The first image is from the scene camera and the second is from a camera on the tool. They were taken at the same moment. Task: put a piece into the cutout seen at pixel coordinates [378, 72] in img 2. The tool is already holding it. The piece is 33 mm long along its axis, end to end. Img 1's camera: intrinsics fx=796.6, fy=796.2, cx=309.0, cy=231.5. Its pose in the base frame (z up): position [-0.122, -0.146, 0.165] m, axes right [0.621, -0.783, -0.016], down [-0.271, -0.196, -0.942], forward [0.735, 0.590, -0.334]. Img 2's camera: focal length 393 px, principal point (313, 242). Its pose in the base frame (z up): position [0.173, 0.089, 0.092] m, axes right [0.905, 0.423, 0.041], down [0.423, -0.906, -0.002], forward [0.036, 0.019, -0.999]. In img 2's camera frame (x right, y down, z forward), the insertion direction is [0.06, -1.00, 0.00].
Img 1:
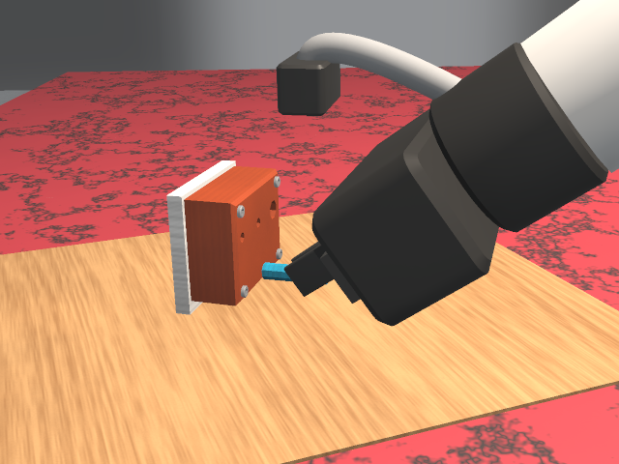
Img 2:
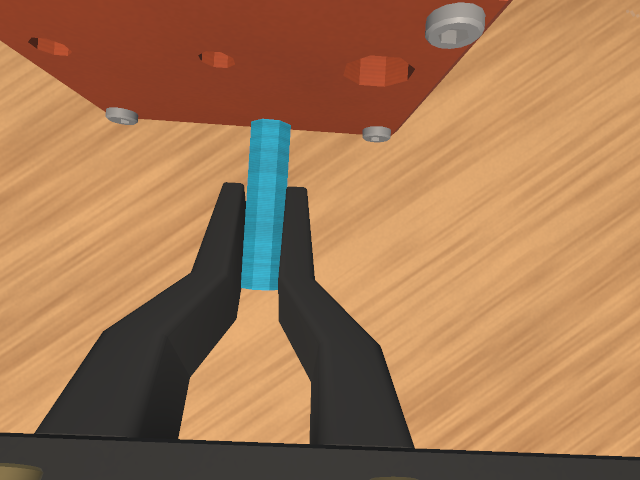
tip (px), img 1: (264, 270)
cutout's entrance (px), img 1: (273, 209)
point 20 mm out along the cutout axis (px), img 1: (309, 212)
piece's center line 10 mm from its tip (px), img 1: (283, 272)
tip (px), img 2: (271, 125)
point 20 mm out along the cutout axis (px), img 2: (369, 217)
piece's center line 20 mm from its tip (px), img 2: (265, 222)
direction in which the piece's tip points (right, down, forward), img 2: [0.06, -1.00, 0.02]
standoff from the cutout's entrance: 0.2 mm
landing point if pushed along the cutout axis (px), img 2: (271, 124)
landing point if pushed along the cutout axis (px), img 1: (264, 270)

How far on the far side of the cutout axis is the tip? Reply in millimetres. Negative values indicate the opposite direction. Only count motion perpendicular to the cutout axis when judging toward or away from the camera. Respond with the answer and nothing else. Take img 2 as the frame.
27.4

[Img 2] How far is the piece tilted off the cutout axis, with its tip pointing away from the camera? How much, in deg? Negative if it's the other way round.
1

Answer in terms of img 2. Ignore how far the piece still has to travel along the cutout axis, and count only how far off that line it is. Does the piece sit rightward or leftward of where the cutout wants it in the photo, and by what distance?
Leftward, 17.1 mm

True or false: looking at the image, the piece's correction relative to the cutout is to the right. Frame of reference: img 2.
True

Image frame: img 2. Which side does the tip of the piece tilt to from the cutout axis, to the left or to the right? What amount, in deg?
0°

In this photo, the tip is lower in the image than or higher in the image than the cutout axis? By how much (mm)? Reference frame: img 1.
lower, 31.8 mm
